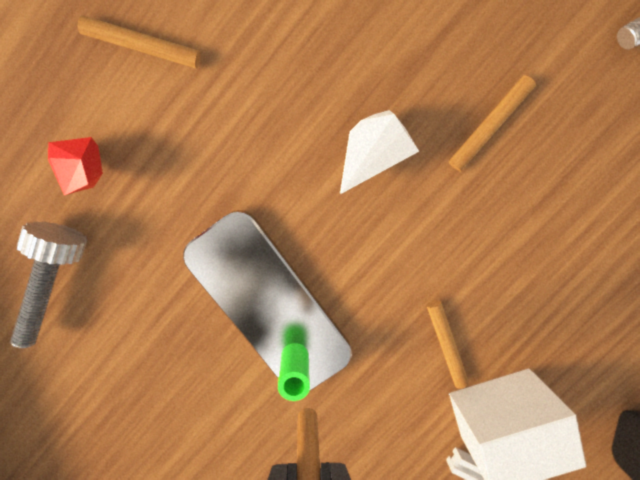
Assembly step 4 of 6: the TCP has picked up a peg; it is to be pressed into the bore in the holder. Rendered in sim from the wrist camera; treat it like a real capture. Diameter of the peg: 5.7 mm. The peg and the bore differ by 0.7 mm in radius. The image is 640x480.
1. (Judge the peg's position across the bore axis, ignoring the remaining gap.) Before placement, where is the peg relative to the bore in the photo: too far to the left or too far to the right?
It's too far to the right.

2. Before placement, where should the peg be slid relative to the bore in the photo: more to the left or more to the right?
It should be slid more to the left.

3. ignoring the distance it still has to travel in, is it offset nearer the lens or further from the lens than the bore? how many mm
nearer the lens, 2 mm

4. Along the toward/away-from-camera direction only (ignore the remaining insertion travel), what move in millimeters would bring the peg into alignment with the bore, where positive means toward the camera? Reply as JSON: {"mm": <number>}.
{"mm": -2}

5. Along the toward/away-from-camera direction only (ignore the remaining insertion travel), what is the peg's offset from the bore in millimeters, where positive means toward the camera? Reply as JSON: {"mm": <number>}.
{"mm": 2}
